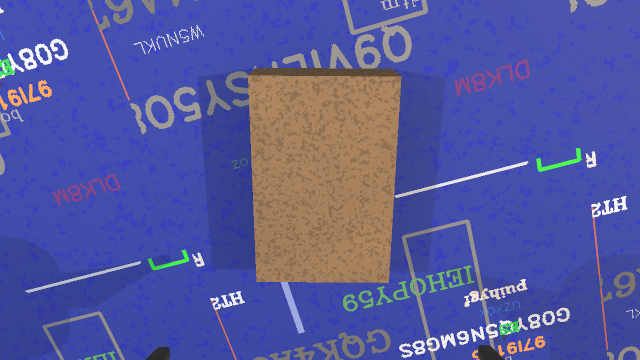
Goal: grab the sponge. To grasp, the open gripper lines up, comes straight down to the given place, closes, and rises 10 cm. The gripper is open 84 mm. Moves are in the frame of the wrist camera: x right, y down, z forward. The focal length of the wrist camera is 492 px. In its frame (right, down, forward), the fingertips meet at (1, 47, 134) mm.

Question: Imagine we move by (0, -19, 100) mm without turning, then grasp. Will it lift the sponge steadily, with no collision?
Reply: Yes

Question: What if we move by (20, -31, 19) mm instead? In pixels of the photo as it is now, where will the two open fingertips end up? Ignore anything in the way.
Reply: (252, 232) and (522, 230)

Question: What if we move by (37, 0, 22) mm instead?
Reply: (307, 327) and (572, 326)

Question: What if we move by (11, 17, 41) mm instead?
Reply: (236, 359) and (472, 358)
